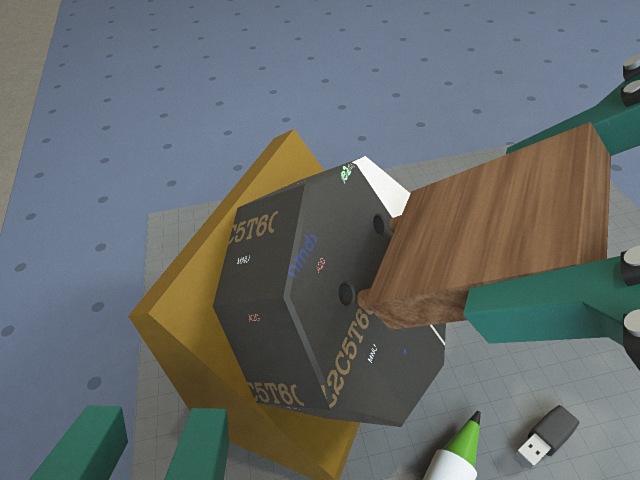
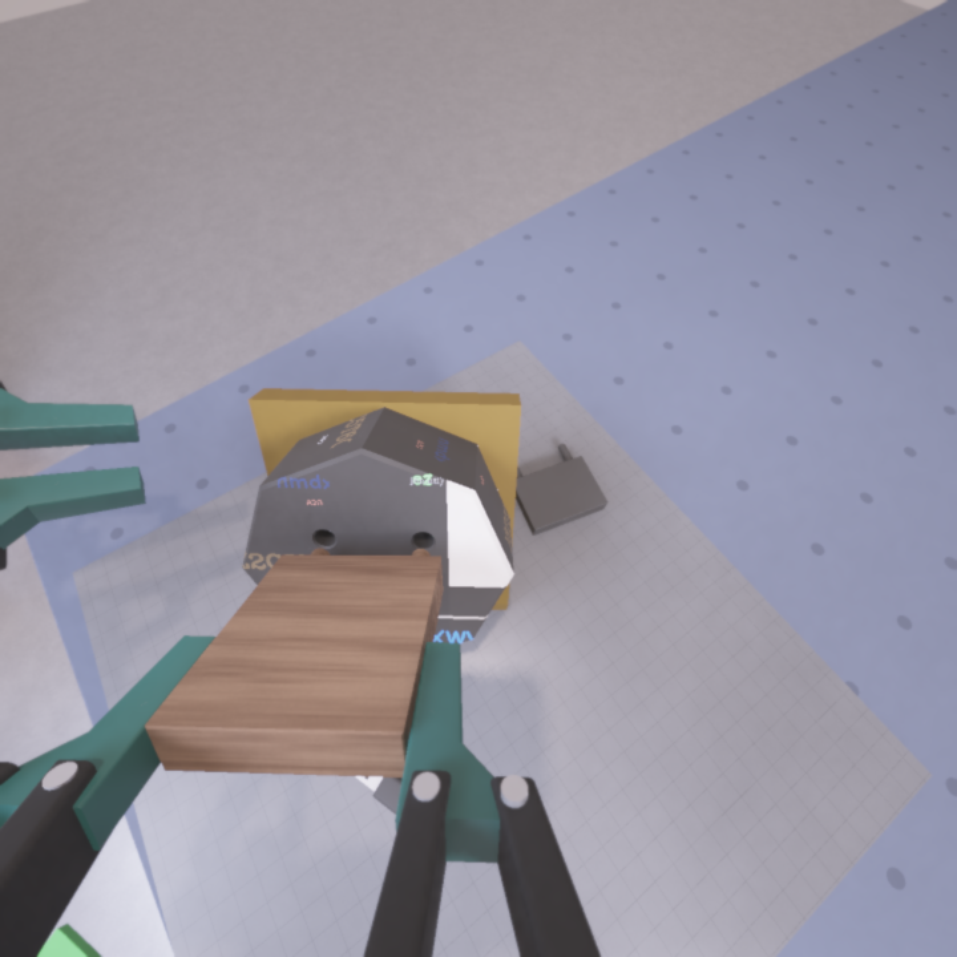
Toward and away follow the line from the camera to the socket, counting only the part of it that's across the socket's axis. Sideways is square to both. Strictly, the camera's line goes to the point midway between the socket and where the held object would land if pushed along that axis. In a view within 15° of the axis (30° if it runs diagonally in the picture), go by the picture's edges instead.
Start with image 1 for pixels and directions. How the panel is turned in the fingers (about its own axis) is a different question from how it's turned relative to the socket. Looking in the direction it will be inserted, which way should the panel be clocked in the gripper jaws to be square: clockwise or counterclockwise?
Clockwise
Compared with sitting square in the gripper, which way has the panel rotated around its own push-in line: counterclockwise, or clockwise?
It has rotated counterclockwise, by 2 degrees.
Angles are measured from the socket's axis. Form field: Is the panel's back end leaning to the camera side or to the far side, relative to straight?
The back end leans 5° to the camera side.
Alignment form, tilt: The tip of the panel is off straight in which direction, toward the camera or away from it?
The tip is off straight by 5° away from the camera.
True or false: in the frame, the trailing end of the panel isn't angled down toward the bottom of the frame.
True
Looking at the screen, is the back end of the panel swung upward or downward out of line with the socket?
upward
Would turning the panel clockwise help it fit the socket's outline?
Yes.
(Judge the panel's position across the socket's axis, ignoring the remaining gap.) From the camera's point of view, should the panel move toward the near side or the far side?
Toward the near side.
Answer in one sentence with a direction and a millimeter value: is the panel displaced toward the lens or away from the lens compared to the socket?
It is displaced 1.9 mm away from the lens.
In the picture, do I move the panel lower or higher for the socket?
Move it higher in the picture.
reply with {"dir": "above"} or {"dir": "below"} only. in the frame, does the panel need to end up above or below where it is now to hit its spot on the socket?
{"dir": "above"}
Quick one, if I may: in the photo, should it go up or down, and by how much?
Up, 2.4 mm
